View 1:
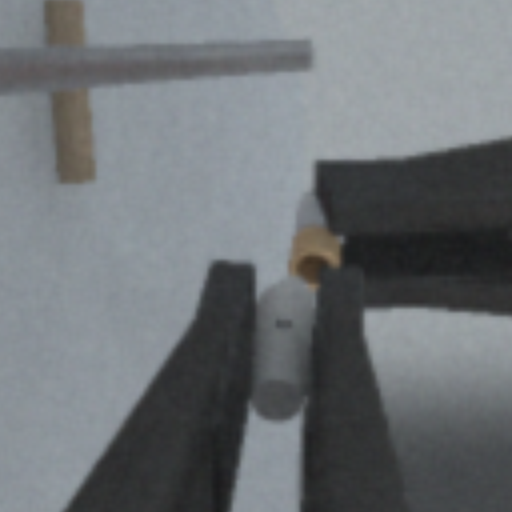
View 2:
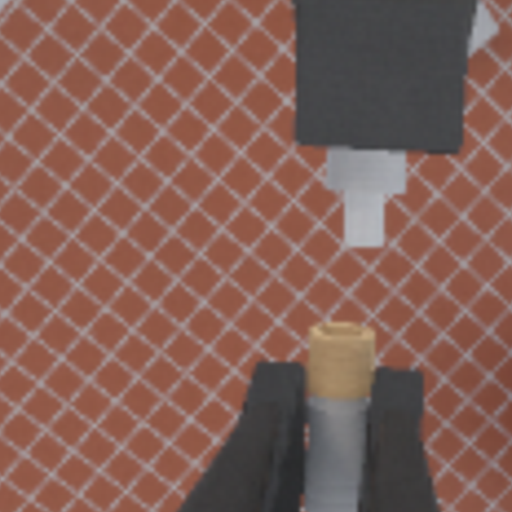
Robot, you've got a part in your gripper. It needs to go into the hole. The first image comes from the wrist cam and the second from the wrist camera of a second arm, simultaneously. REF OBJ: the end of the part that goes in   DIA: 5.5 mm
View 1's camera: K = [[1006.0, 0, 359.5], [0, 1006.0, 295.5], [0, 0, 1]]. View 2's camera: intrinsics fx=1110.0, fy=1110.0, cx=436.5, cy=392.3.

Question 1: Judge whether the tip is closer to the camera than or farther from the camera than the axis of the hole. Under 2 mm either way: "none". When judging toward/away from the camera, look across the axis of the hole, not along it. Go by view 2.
farther
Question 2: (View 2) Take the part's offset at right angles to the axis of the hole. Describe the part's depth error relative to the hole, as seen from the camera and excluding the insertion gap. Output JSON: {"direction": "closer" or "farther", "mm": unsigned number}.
{"direction": "farther", "mm": 2.8}
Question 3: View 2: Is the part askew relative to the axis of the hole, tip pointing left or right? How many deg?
0°
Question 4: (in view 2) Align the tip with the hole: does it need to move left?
yes
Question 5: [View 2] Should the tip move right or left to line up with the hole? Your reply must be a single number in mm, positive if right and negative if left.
-2.4
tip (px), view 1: (292,289)
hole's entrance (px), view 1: (313,270)
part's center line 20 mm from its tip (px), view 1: (283,353)
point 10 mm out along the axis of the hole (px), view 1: (310,297)
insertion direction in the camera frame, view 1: [0.01, -0.49, 0.87]
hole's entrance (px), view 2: (342,329)
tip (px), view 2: (363,244)
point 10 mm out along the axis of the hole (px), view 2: (344,258)
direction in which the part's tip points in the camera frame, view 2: [-0.06, 0.95, 0.29]
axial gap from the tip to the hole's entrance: 11.4 mm
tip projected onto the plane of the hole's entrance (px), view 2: (359,325)
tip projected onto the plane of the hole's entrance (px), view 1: (297,258)
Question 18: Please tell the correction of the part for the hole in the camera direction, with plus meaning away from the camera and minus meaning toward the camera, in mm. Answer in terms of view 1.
+2.0 mm
